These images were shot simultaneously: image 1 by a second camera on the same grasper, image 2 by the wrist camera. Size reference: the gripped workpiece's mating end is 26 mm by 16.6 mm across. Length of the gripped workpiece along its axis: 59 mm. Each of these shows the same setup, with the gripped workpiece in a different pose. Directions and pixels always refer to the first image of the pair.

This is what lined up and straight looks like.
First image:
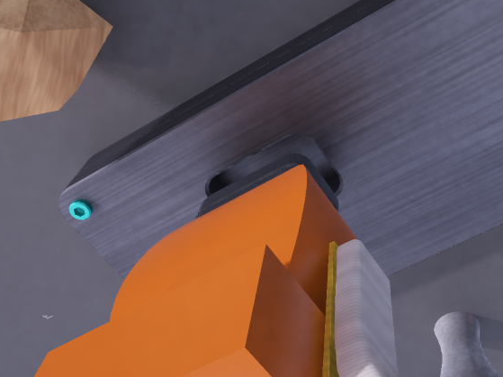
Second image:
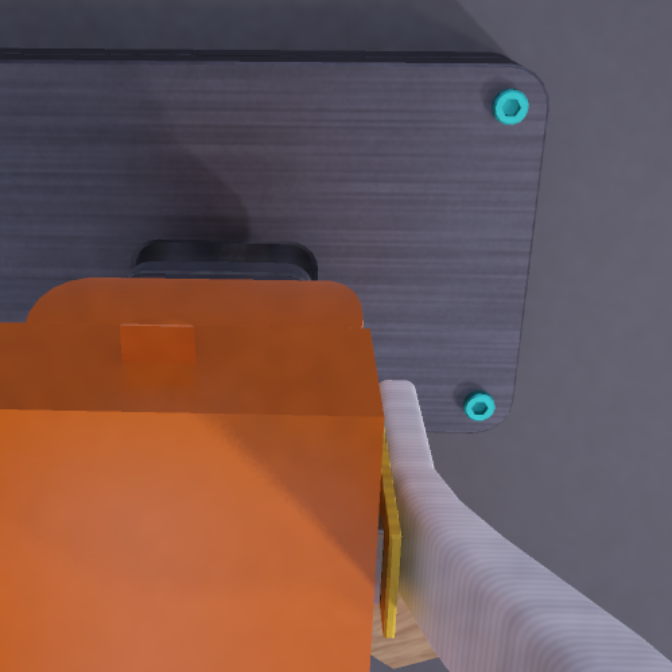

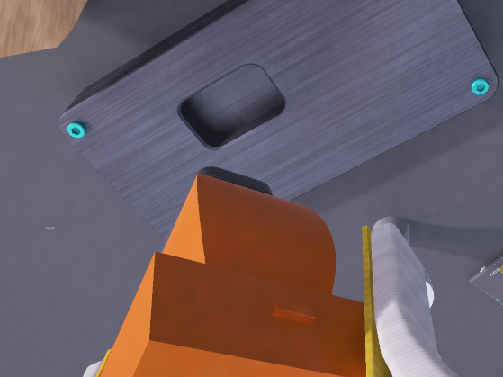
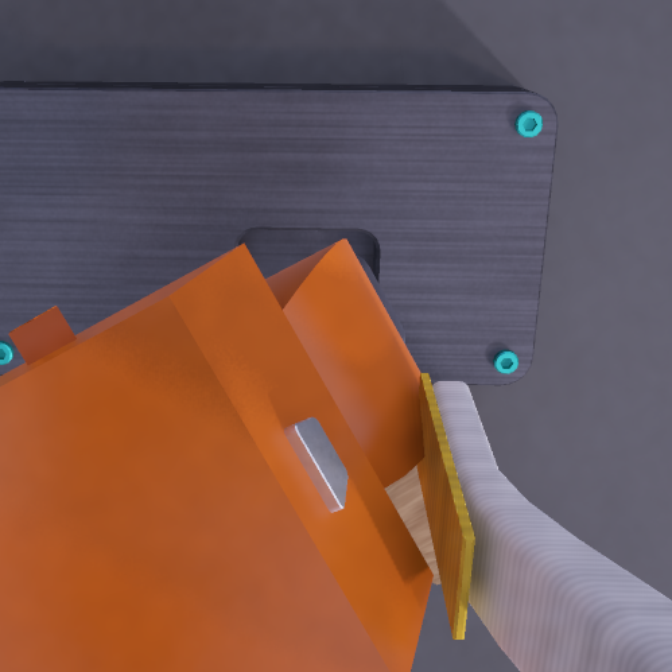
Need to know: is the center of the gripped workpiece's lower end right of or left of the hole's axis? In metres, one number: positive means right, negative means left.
0.0033
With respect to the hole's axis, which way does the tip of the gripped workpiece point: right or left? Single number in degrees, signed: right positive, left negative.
-10

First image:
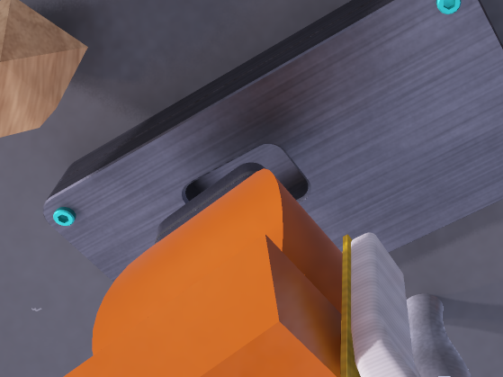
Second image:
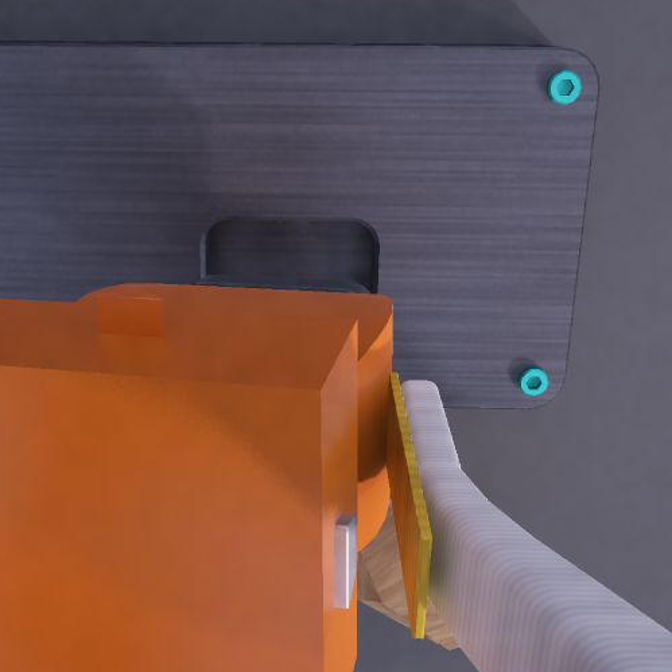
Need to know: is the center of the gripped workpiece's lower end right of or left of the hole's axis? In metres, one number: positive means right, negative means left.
-0.0029
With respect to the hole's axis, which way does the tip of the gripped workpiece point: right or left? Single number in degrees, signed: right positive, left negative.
-9

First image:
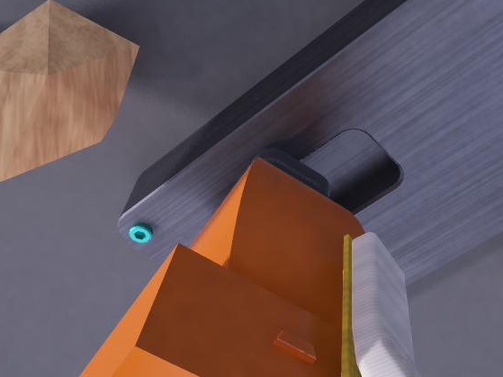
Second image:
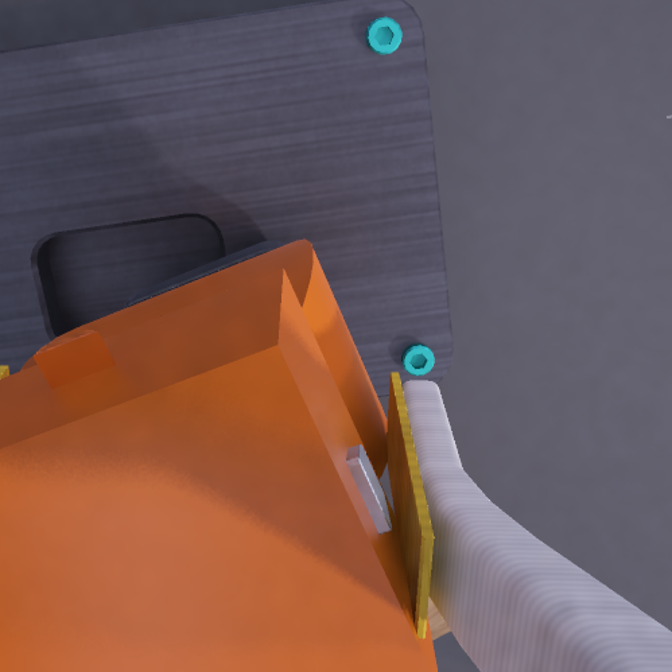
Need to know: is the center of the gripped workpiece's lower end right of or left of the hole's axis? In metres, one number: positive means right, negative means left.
-0.0129
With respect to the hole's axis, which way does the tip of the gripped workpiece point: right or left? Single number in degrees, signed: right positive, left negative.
2

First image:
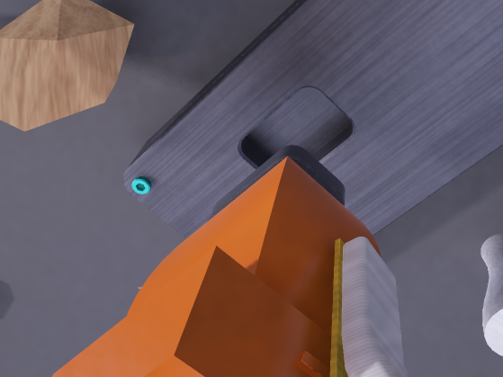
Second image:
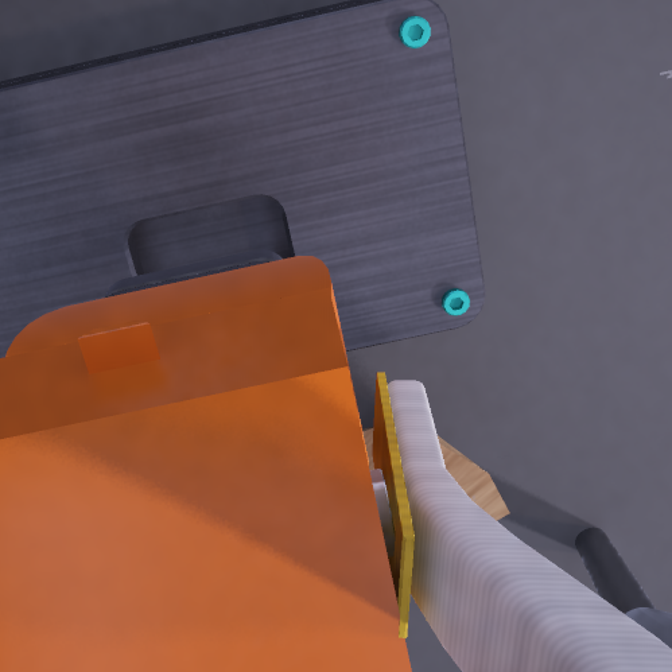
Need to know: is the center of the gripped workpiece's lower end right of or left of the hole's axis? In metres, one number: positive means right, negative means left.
-0.0001
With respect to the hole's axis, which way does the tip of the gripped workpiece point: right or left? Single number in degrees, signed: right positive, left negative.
0
